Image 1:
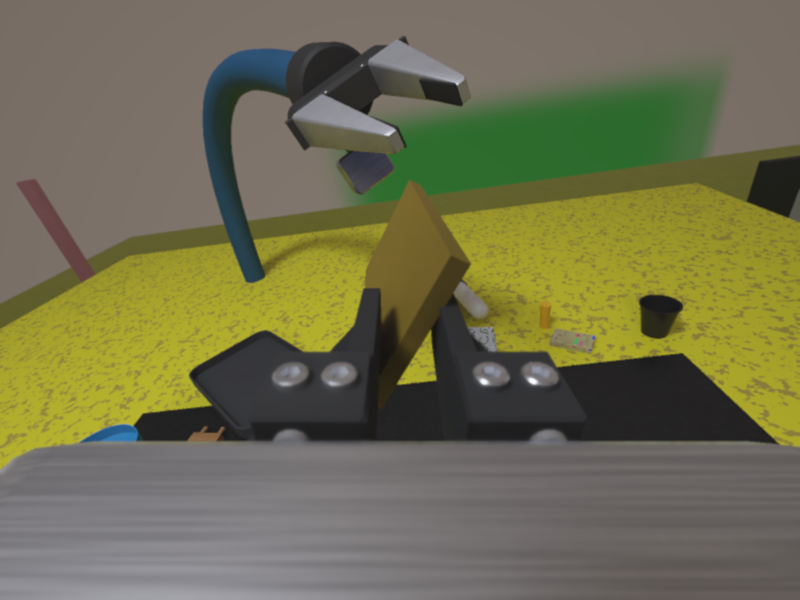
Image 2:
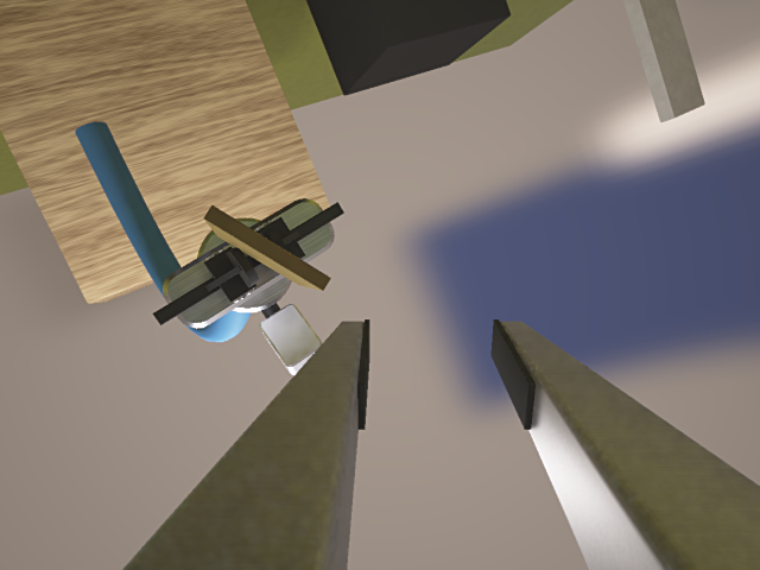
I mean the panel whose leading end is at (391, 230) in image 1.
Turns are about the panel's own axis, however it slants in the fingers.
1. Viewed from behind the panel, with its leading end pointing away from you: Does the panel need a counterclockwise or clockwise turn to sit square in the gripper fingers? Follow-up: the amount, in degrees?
counterclockwise, 26 degrees
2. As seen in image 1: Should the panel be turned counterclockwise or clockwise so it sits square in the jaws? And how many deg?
counterclockwise, 26 degrees
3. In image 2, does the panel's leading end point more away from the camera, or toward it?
toward
